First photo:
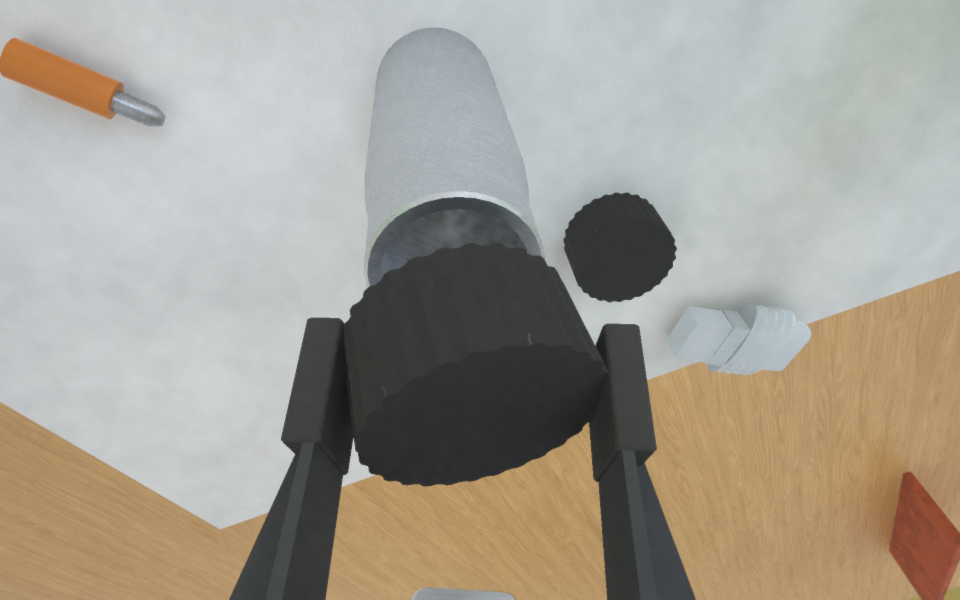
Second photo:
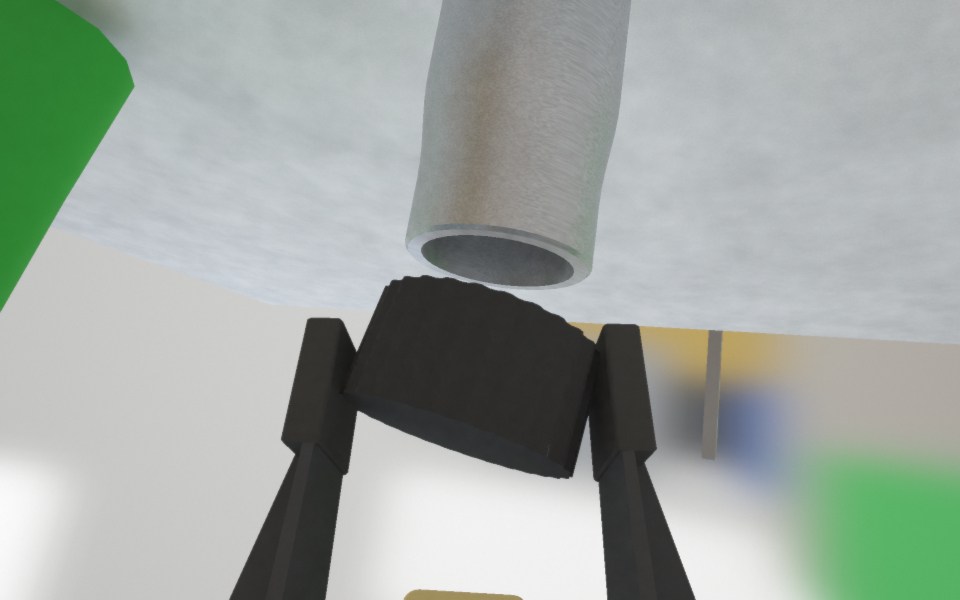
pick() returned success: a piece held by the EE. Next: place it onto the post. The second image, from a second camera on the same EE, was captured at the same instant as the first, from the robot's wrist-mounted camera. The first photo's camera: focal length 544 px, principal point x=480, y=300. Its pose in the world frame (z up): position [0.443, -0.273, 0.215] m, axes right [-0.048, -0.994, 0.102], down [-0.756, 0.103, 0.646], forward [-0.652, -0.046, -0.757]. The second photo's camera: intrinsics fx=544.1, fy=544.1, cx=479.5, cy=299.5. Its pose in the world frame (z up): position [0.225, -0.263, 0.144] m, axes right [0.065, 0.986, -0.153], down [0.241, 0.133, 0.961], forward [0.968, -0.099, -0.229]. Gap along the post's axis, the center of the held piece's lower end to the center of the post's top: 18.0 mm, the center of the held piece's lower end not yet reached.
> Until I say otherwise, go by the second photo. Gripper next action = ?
Tilt the piece's back end 9.7° right and 8.3° away from the camera, pivoting on its leading end. Move the piece 1 mm left and 2 mm away from the camera. Then slide it straight on.
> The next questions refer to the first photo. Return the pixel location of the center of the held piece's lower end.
x=457, y=328
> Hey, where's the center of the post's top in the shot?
x=456, y=273
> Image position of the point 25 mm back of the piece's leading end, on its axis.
x=486, y=419
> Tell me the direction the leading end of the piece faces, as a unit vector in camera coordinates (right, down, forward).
[-0.26, -0.73, 0.63]
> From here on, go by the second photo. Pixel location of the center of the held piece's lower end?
x=489, y=332
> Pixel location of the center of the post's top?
x=496, y=263
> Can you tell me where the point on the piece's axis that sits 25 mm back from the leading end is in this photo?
x=455, y=432
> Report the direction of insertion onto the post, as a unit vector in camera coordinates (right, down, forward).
[0.15, -0.96, 0.23]
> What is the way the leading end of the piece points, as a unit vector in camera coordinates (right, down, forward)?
[0.31, -0.88, 0.36]
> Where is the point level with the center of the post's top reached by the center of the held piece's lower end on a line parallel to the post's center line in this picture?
x=500, y=261
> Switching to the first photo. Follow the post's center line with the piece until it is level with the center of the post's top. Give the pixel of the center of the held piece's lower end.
x=453, y=281
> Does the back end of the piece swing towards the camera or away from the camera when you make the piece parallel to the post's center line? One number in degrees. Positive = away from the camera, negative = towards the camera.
-9.1
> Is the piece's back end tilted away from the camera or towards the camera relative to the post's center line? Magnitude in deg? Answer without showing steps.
away, 9.1°
